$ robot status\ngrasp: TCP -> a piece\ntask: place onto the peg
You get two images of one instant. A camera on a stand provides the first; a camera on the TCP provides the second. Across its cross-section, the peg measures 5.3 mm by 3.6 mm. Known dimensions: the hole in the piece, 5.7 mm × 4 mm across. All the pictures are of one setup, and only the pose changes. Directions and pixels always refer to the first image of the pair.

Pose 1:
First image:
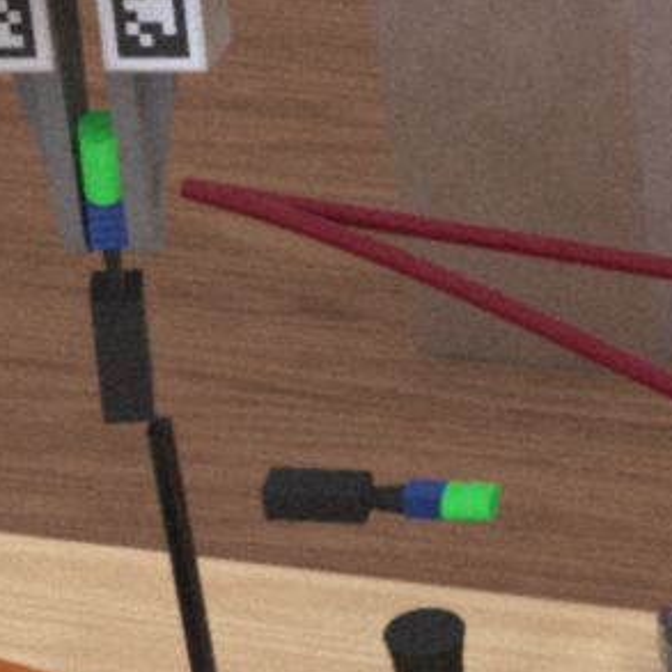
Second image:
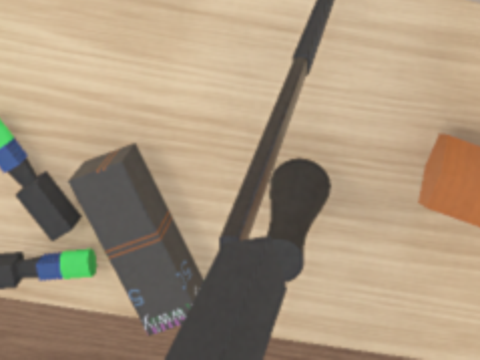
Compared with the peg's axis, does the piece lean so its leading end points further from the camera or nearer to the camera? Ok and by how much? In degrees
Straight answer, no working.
1.2° further
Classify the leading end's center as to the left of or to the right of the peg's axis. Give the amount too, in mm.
4.4 mm left
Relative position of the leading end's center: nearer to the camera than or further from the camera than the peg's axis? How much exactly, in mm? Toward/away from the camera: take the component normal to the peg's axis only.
2.2 mm further
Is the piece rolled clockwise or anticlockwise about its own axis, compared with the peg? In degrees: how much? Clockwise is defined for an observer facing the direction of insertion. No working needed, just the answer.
13.6° anticlockwise
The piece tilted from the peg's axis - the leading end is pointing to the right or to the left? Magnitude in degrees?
3.7° left
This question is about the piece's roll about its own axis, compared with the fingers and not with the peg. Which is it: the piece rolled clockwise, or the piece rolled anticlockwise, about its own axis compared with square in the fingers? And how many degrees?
13.6° anticlockwise

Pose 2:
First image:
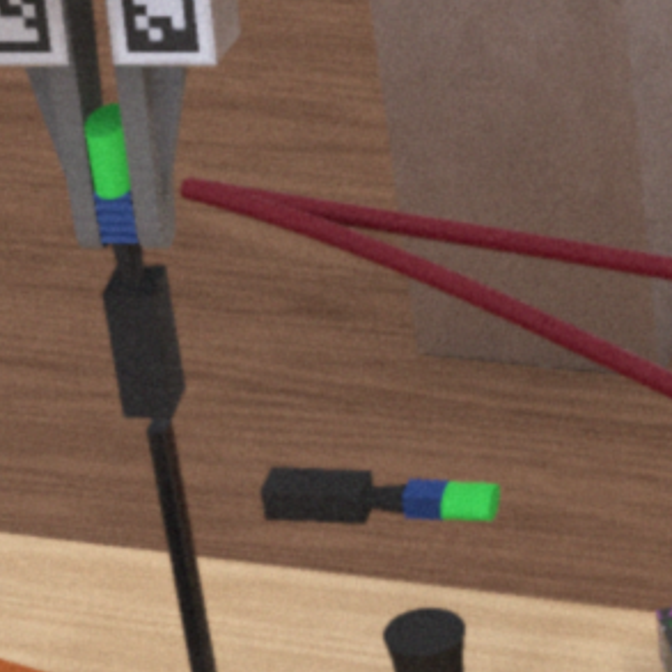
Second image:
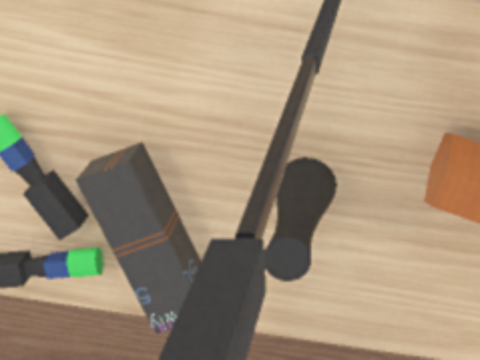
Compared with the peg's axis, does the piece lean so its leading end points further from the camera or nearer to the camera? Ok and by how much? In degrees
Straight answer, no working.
0.2° nearer
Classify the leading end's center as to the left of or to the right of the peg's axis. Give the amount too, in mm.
0.0 mm
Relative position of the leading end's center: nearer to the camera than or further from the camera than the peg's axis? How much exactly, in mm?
0.0 mm
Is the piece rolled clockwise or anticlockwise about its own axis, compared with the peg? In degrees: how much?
0.0°
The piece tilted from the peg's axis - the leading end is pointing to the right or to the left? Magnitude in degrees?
0.6° left
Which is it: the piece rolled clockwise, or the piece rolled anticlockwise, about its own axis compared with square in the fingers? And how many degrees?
0.0°
